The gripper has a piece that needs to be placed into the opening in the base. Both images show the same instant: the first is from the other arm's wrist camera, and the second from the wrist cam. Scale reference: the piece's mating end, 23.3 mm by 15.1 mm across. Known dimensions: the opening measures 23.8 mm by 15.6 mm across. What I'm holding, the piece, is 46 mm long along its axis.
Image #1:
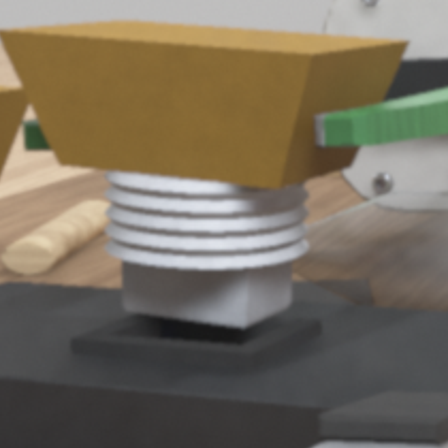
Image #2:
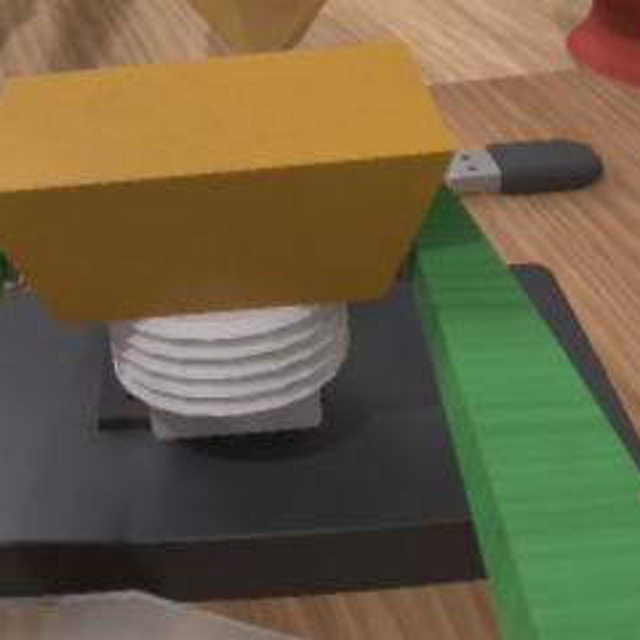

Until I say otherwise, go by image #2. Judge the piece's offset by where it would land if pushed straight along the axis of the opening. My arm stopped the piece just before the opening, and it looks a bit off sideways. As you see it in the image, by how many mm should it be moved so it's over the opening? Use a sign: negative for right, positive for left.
+4 mm
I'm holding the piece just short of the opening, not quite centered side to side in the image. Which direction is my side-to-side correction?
Leftward.
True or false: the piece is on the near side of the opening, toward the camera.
True
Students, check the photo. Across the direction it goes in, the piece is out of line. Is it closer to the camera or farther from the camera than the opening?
Closer
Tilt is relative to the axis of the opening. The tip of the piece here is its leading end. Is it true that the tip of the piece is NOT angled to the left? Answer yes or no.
yes
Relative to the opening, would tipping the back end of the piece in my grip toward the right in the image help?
Yes
